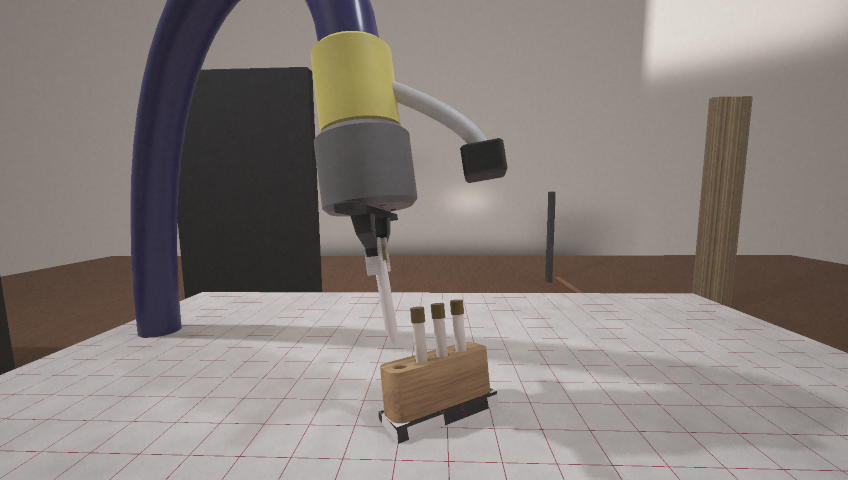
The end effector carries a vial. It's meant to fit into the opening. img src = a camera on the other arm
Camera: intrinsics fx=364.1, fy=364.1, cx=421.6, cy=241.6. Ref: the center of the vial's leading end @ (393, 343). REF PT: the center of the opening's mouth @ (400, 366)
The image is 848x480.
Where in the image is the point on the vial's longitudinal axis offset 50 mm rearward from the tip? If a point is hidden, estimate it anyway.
(383, 280)
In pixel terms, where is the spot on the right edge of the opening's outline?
(406, 365)
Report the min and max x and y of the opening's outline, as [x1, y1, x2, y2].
[393, 364, 406, 368]
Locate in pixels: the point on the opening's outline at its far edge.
(400, 364)
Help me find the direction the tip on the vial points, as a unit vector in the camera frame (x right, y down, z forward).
[0.17, 0.98, -0.05]
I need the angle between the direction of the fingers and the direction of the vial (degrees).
2.9°
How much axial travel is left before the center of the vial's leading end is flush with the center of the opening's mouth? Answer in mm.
18.5 mm
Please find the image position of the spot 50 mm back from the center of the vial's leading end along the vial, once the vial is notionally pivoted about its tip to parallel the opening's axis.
(387, 280)
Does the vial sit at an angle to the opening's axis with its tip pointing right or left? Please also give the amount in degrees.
Right, 4.5°
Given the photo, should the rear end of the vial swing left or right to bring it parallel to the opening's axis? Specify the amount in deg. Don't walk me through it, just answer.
Right, 4.5°
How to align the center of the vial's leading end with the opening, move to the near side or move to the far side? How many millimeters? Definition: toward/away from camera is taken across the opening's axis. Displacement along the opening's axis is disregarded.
Hard to tell from this view: probably between 4.0 mm to the near side and 6.0 mm to the far side. I'd look again from closer, or from another side.
